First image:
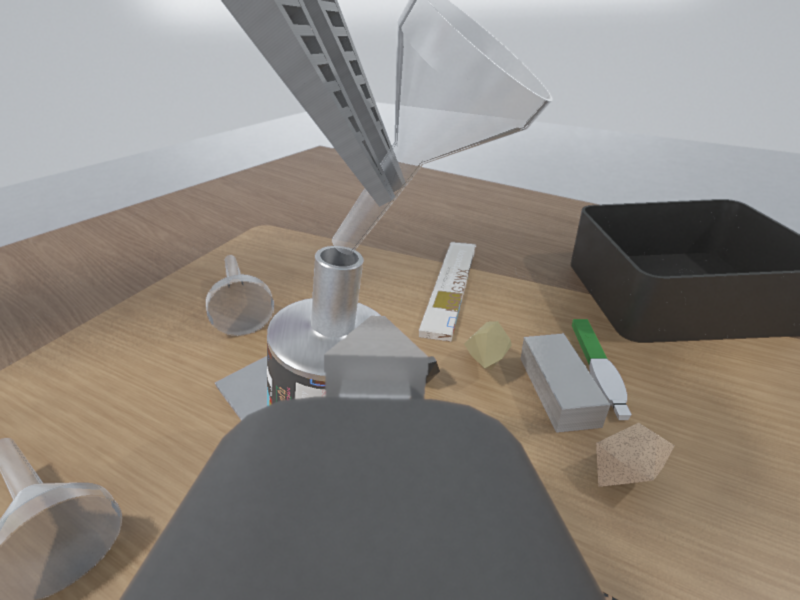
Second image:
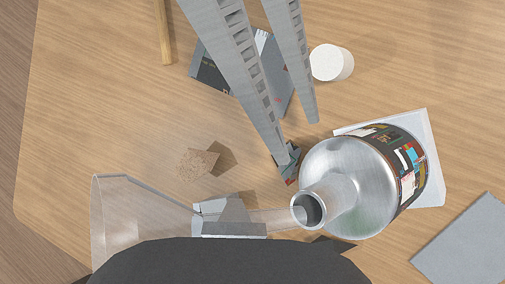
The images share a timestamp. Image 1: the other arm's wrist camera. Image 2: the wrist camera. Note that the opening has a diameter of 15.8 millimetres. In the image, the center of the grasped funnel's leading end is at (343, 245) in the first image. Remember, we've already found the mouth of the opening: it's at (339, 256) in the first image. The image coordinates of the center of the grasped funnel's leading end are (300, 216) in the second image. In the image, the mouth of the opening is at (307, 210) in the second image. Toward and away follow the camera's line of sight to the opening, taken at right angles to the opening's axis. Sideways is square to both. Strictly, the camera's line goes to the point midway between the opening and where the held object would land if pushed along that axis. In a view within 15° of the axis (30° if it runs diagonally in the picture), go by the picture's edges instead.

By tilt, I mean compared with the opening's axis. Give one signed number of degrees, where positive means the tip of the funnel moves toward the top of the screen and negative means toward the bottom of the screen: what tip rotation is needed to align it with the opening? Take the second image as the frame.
19
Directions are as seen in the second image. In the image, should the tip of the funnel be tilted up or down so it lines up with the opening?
up
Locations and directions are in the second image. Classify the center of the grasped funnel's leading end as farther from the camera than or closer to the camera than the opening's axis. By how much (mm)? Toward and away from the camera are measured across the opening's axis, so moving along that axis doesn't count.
1 mm farther
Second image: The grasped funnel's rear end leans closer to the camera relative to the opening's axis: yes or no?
No
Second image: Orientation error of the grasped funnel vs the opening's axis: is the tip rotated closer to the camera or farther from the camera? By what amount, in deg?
19° closer
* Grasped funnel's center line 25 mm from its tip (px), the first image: (375, 200)
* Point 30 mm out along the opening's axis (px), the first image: (346, 186)
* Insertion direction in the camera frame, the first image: [-0.15, 0.83, 0.53]
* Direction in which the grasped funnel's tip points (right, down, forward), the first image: [-0.55, 0.60, 0.58]
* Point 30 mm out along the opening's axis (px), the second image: (270, 232)
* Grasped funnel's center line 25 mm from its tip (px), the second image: (252, 222)
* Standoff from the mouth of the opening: 5 mm
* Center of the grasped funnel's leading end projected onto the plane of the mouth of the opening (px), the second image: (306, 213)
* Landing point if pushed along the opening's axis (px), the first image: (342, 255)
